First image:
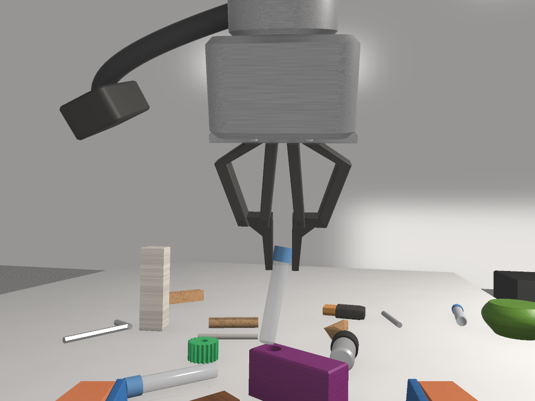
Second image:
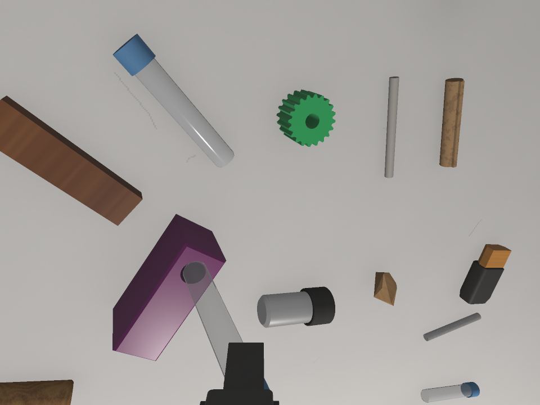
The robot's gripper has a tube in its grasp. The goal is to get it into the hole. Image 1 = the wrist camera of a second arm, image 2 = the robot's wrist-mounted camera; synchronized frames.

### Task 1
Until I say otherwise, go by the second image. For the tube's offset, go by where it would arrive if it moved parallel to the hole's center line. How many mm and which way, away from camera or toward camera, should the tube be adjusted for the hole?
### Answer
5 mm away from the camera.

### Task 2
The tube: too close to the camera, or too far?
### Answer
Too close

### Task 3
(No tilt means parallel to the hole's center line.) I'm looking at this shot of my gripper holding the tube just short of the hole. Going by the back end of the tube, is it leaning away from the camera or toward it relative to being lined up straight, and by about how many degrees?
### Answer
Away from the camera, 10.2°

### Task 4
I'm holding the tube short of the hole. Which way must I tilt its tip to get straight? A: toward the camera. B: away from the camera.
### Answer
B
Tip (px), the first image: (266, 342)
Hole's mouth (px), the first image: (273, 348)
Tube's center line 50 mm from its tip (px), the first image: (279, 272)
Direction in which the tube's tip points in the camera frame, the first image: [-0.18, 0.98, -0.11]
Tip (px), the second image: (194, 269)
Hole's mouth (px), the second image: (193, 273)
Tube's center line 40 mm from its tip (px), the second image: (223, 336)
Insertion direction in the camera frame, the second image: [-0.35, -0.39, 0.85]
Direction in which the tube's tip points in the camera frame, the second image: [-0.43, -0.52, 0.74]
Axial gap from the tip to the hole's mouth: 4 mm
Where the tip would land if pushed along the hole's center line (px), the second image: (192, 264)
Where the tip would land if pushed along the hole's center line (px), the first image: (266, 348)

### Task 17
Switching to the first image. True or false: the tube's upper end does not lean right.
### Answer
false

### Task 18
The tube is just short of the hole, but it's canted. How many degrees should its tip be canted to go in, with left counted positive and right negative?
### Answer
-9.6°

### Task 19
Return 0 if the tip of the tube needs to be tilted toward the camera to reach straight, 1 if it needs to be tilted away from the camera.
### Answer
1

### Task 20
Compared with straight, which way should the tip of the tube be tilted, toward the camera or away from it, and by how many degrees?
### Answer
Away from the camera, 5.2°
